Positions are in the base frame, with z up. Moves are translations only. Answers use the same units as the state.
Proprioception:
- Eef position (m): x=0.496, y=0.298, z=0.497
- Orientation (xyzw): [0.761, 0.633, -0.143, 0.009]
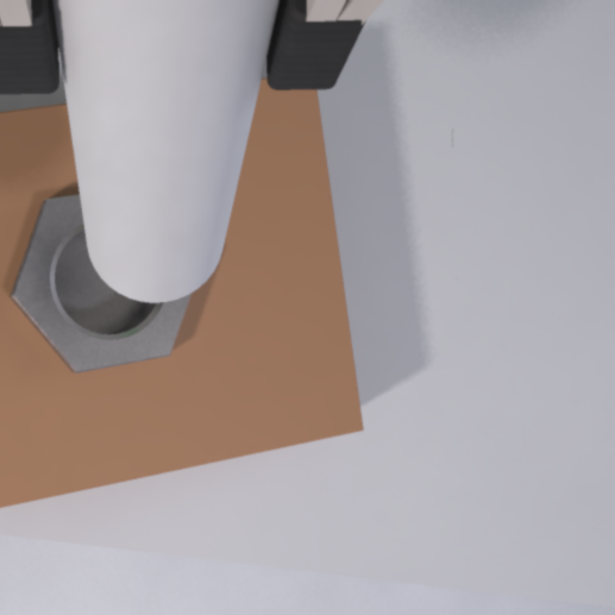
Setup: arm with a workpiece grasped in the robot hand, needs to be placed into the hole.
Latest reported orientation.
[0.761, 0.633, -0.143, 0.009]

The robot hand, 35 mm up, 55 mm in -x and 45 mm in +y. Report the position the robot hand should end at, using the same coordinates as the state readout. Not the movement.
x=0.441, y=0.343, z=0.532
